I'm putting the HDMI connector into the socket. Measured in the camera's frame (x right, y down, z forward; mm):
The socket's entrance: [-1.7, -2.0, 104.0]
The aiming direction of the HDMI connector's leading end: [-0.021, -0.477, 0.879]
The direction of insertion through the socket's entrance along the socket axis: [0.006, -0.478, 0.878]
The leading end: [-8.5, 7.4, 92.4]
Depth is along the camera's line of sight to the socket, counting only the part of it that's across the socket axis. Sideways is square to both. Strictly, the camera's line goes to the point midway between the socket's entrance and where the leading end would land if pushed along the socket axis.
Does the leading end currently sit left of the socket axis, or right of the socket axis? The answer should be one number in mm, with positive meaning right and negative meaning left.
-6
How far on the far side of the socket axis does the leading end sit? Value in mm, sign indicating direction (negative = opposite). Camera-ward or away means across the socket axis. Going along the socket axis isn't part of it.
3
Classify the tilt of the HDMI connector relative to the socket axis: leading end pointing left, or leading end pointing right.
Left
